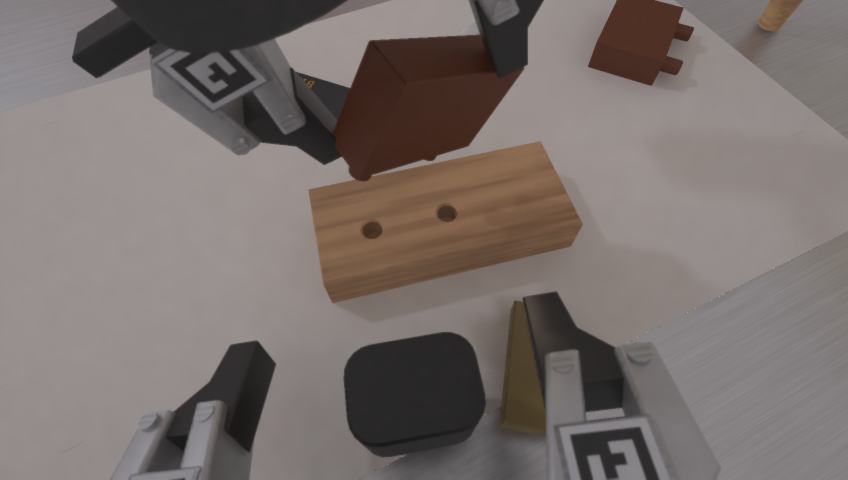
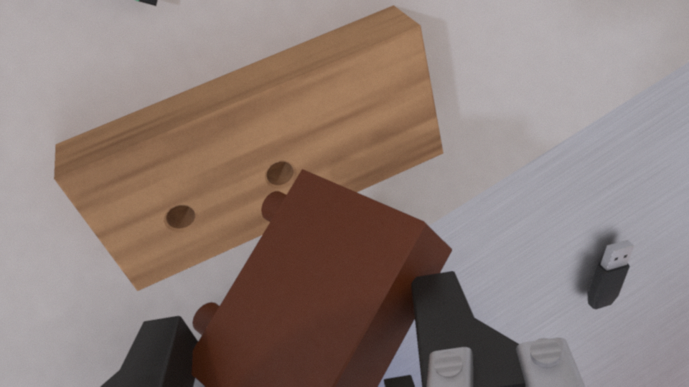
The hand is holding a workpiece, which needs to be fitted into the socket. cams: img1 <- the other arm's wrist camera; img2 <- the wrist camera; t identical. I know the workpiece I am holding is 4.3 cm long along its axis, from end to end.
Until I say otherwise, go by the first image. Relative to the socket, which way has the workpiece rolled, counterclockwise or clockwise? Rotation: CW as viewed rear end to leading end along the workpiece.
counterclockwise
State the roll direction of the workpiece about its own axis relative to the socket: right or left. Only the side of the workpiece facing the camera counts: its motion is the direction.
right
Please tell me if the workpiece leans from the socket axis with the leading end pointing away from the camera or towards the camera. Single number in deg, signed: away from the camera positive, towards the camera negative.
-4
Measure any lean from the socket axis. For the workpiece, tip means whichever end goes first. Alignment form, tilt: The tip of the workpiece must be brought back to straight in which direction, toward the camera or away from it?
The tip must be brought back 4° away from the camera.
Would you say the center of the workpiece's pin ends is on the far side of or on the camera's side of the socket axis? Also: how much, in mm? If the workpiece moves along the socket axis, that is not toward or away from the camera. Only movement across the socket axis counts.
far side, 3.8 mm
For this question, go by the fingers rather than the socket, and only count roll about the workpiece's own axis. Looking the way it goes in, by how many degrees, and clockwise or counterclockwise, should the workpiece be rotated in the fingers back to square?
It should be rotated 23° clockwise back to square.
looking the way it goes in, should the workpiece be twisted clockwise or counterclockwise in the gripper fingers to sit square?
clockwise
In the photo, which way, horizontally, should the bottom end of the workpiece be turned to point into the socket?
Right
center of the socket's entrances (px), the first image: (410, 220)
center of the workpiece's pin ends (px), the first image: (394, 163)
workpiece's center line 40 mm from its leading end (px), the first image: (450, 64)
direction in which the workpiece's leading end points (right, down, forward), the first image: [-0.43, 0.54, 0.73]
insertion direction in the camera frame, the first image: [0.01, 0.50, 0.86]
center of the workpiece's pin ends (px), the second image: (239, 259)
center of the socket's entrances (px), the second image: (231, 196)
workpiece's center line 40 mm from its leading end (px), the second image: (366, 339)
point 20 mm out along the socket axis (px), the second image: (247, 240)
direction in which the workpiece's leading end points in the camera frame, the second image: [-0.72, -0.32, 0.62]
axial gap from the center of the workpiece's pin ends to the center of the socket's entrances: 30.3 mm
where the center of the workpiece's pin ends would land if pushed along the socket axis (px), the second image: (215, 189)
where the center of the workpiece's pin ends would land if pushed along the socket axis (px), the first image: (399, 213)
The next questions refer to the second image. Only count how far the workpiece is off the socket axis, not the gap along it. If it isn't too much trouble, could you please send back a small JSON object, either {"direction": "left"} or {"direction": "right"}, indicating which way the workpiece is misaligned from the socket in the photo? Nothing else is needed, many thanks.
{"direction": "left"}
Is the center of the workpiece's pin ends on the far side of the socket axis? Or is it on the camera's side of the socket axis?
camera's side
